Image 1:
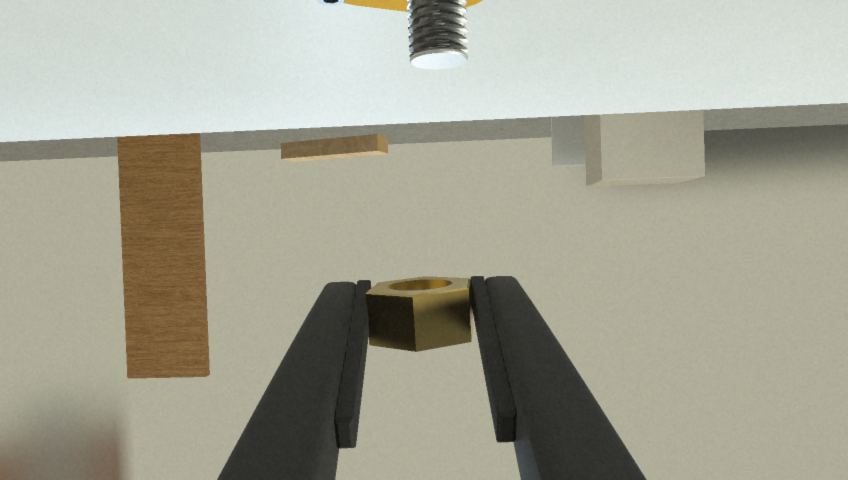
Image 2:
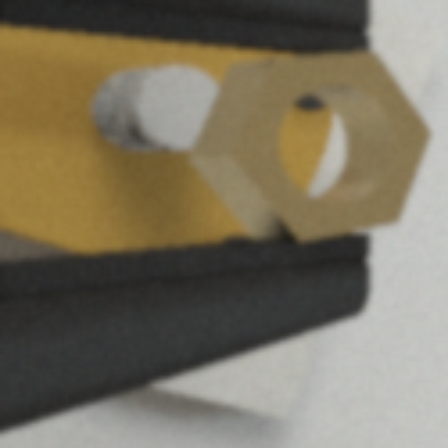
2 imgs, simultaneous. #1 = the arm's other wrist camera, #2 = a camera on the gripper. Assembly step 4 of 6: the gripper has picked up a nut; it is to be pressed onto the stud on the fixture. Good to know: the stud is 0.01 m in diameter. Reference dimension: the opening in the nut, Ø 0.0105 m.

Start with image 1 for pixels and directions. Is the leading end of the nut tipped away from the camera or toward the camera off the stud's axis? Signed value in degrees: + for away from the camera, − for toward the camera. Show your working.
Leading end at [420, 284]
10 mm back along its center line: [423, 345]
If it were straight, that would be at [422, 346]
The difference has a component of 0.9 px away from the camera
At about 1.12 px/mm, that's 0.9 / 1.12 = 0.8 mm
Its back end leans asin(0.8 / 10) = 5° that way, so its leading end points toward the camera
Final answer: -5
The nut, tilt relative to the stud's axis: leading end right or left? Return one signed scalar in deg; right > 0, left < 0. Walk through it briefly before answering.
Leading end at [420, 284]
10 mm back along its center line: [423, 345]
If it were straight, that would be at [422, 346]
The difference has a component of 1.7 px right
At about 6.16 px/mm, that's 1.7 / 6.16 = 0.3 mm
Its back end leans asin(0.3 / 10) = 2° that way, so its leading end points left
Final answer: -2
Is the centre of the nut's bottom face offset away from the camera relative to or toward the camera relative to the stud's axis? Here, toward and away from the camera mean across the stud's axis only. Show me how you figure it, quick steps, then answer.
Image 1: leading end at [420, 284], stud at [438, 61]
Image 2: leading end at [292, 146], stud at [182, 107]
Let g be the gap along the axis, d the offset away from image 1's camera, and s the offset to the right in image 1
s ≈ -4.3 mm
In image 1 it looks 34.3 mm out along the axis: 0.96 g + 0.28 d + 0.01 s = 34.3
In image 2 it looks 8.5 mm out along the axis: 0.3 g + 0.95 d + 0.06 s = 8.5
Solving: g = 36.4 mm, d = -2.3 mm
Final answer: toward
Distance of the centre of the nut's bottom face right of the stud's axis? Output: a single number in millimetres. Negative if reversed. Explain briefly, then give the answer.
Leading end at [420, 284], stud at [438, 61]
Gap along the axis ≈ 36.3 mm
Pushed straight on, it lands at [412, 58]
Its miss has a component of 26.6 px left
Scale that way ≈ 6.17 px/mm
Offset = 26.6 / 6.17 = 4.3 mm
Final answer: -4.3
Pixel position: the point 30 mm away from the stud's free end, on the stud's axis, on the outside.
[445, 244]
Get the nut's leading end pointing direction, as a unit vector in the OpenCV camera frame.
[-0.06, -0.99, -0.10]
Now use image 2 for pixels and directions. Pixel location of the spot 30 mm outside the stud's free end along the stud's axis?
[289, 102]
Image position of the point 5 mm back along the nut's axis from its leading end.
[319, 145]
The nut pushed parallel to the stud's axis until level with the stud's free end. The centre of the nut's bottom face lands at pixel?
[161, 145]
